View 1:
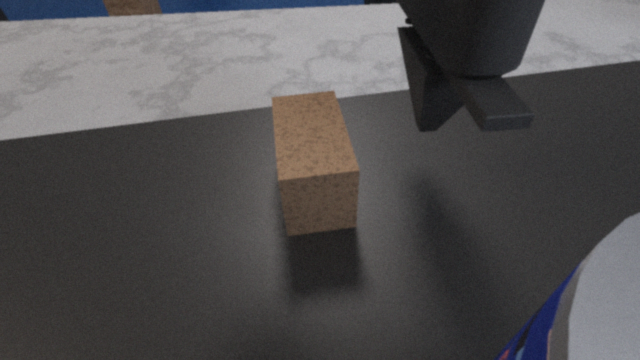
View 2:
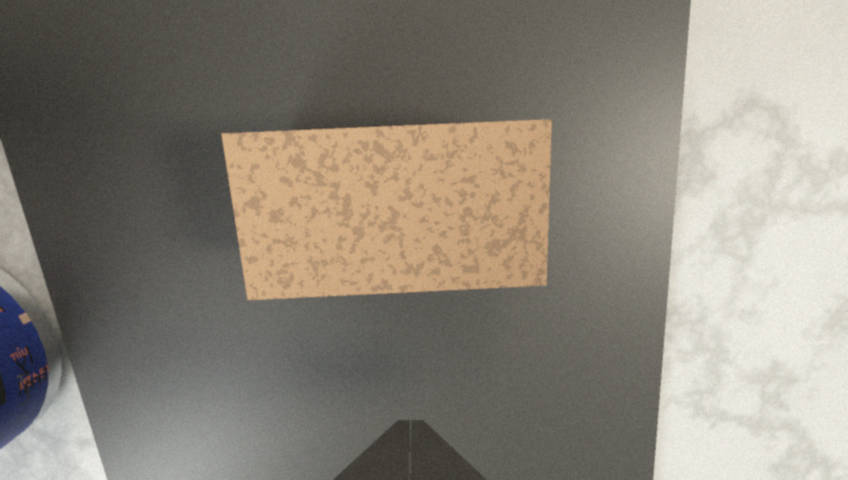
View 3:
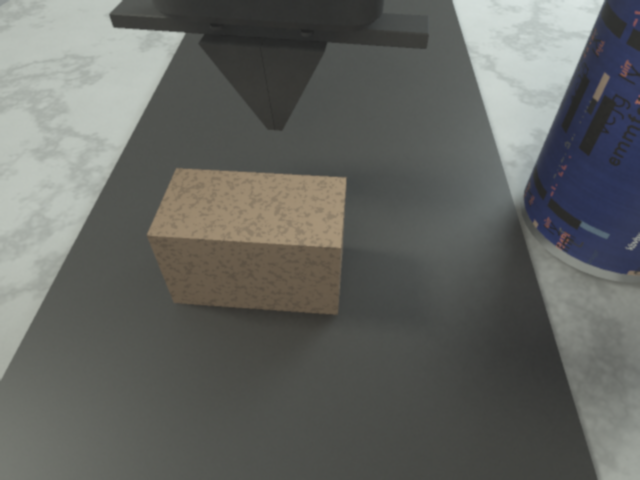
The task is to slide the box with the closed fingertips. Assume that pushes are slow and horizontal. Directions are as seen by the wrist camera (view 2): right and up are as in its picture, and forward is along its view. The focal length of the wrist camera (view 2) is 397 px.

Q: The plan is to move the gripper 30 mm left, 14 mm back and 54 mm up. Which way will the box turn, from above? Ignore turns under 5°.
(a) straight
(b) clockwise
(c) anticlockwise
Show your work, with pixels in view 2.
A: The push goes from (410, 432) to (282, 232).
In view 2, it goes mostly up.
The center of mass is at (396, 200). Projected to the push's height, it's at (394, 207).
The push's line passes left of the center of mass.
Pushing up, left of the center of mass, turns it clockwise.
Answer: b
